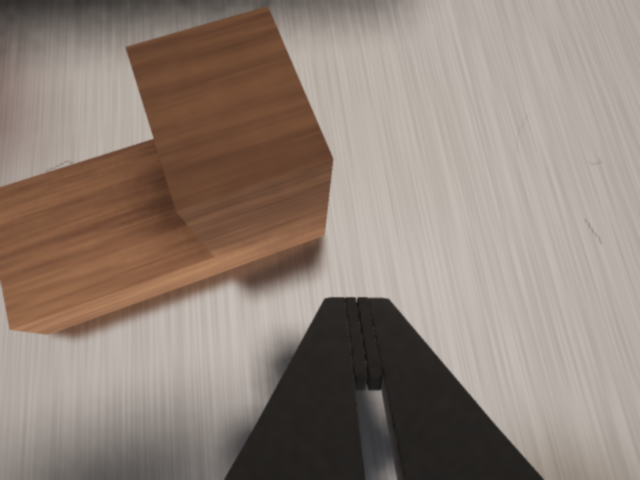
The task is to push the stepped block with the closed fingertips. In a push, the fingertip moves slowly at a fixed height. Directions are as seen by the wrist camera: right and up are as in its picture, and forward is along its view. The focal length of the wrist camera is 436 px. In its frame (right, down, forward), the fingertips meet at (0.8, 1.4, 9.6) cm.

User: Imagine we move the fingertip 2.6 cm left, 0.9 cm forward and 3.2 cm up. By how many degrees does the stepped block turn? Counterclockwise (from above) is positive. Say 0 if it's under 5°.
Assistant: 9

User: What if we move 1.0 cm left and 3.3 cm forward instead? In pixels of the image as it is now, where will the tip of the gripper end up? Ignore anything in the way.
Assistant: (313, 287)

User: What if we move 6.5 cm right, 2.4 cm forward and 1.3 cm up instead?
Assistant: (585, 244)

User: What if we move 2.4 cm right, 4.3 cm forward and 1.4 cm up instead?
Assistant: (419, 241)

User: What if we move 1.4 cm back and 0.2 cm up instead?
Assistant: (361, 303)
